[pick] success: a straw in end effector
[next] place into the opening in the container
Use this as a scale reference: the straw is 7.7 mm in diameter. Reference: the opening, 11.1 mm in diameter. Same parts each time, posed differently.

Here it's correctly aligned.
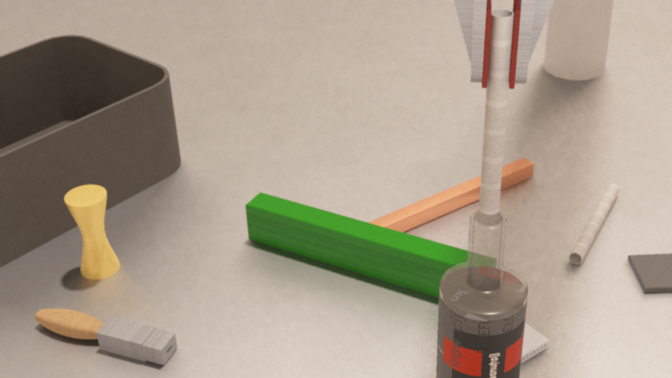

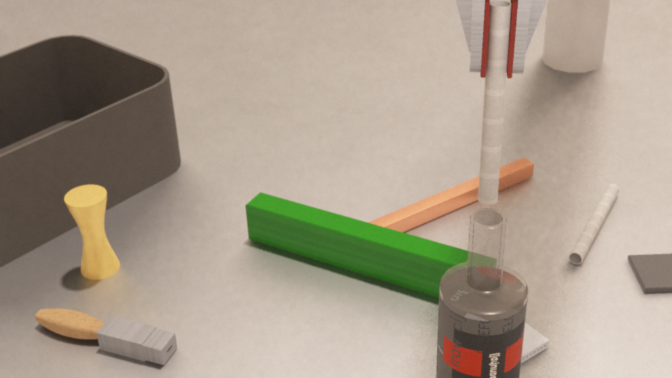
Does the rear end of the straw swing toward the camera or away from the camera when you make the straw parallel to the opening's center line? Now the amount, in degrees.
Toward, 3 degrees
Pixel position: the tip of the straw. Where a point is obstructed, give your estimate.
(487, 199)
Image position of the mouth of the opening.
(488, 217)
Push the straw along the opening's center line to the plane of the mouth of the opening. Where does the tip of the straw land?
(487, 203)
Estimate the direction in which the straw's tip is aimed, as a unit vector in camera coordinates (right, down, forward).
[0.02, 0.88, 0.48]
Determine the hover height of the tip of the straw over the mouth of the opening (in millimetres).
2 mm

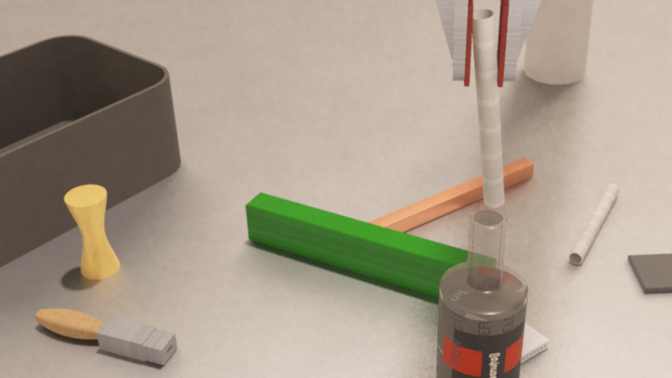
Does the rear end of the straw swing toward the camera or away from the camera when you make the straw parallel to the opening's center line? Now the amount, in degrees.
Away, 8 degrees
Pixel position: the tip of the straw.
(494, 201)
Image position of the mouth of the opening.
(488, 217)
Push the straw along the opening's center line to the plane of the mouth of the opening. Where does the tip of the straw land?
(492, 222)
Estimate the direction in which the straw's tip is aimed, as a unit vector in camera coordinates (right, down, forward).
[0.15, 0.77, 0.62]
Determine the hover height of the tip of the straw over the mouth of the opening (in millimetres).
10 mm

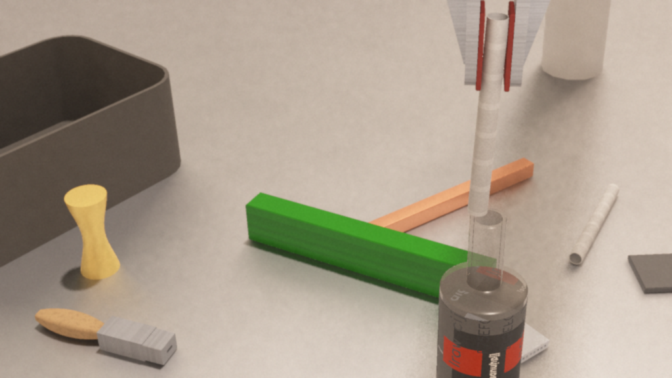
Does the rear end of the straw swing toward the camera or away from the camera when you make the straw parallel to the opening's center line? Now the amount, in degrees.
0 degrees
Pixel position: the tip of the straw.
(477, 211)
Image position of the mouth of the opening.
(488, 217)
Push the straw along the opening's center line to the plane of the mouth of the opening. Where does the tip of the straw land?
(476, 217)
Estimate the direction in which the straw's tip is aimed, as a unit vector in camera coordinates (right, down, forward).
[-0.01, 0.84, 0.54]
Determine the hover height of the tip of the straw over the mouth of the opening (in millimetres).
3 mm

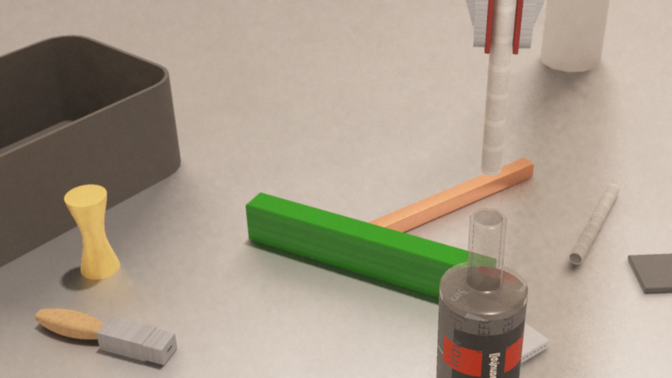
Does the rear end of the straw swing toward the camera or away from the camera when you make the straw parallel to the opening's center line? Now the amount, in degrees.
Away, 7 degrees
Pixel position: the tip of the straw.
(490, 169)
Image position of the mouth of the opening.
(488, 217)
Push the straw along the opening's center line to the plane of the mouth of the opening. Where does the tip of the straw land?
(488, 210)
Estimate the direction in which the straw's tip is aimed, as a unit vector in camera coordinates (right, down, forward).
[0.04, 0.77, 0.64]
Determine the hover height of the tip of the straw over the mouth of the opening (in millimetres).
19 mm

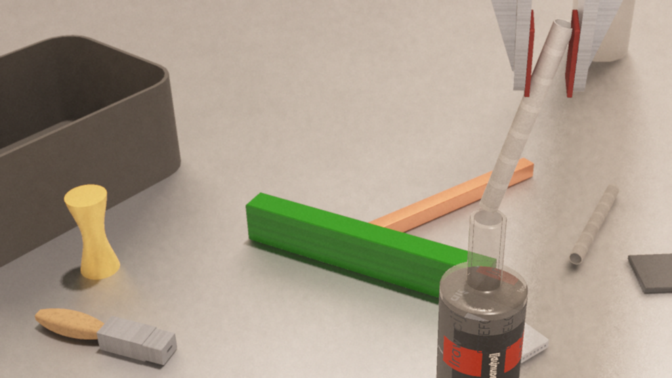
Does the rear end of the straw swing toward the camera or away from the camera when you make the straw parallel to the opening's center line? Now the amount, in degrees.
0 degrees
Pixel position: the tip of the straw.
(488, 206)
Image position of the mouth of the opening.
(488, 217)
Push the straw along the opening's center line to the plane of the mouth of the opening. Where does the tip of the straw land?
(488, 210)
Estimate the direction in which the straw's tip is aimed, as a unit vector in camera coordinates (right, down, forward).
[-0.23, 0.80, 0.56]
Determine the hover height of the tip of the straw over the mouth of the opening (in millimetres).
2 mm
